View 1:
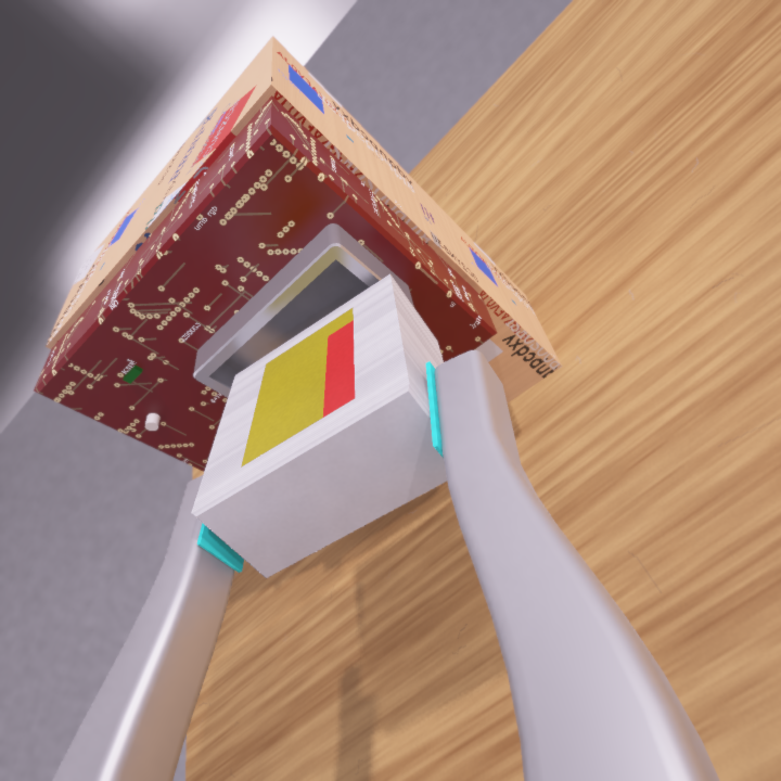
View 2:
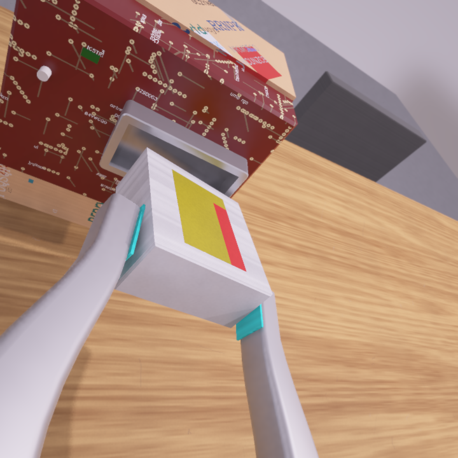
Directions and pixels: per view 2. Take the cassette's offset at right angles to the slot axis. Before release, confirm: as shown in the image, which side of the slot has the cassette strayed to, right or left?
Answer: Right

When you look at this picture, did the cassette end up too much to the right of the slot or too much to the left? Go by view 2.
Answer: right

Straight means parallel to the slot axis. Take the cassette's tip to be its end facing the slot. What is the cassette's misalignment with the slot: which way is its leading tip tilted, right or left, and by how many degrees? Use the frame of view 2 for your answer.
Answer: Left, 9.6 degrees

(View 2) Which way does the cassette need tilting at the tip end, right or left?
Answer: Right

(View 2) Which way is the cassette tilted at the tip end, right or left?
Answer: Left

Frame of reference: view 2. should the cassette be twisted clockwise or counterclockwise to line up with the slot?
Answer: counterclockwise

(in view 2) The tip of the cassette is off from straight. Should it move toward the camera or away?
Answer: toward

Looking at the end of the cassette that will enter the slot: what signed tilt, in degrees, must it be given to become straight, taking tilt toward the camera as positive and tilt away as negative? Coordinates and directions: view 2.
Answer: 9.0°

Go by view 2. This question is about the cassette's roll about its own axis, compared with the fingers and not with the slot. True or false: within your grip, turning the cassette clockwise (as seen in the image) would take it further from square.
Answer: False

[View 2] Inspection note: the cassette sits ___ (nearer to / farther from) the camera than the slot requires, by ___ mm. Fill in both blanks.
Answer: Farther from, 6 mm
